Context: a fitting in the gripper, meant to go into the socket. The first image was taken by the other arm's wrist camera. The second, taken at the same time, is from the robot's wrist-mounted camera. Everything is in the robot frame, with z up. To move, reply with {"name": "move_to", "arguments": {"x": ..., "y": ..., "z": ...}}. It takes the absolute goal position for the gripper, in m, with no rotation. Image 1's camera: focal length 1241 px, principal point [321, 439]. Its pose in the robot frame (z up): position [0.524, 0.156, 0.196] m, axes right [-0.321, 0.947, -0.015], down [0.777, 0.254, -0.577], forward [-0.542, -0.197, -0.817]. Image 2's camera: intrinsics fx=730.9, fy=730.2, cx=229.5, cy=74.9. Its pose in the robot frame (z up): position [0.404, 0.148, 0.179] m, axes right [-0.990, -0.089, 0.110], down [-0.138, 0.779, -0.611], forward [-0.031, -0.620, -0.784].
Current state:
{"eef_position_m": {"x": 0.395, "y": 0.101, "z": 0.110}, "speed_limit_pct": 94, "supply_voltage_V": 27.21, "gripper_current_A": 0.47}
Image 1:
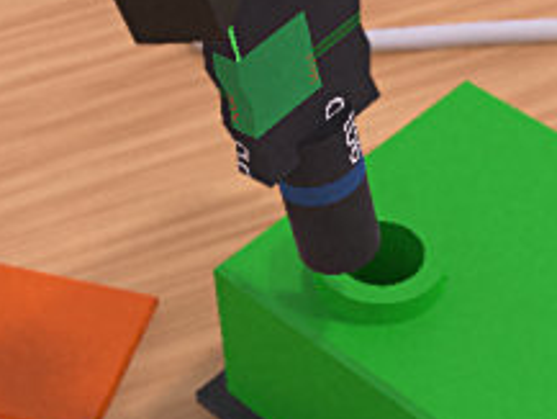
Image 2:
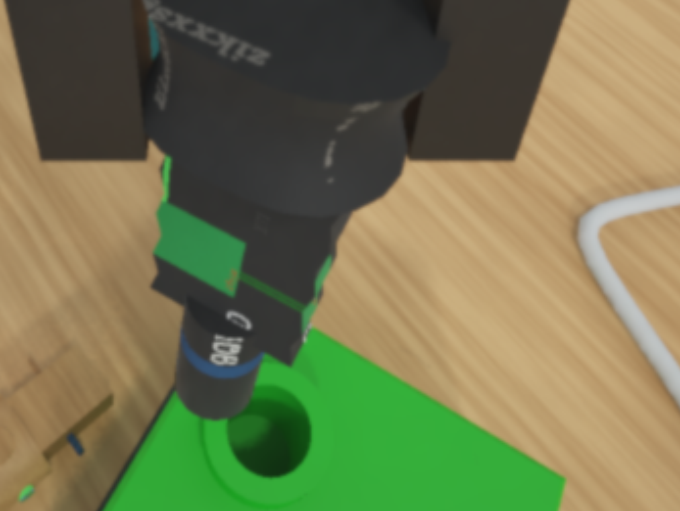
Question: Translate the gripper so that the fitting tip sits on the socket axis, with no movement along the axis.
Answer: {"name": "move_to", "arguments": {"x": 0.384, "y": 0.105, "z": 0.110}}
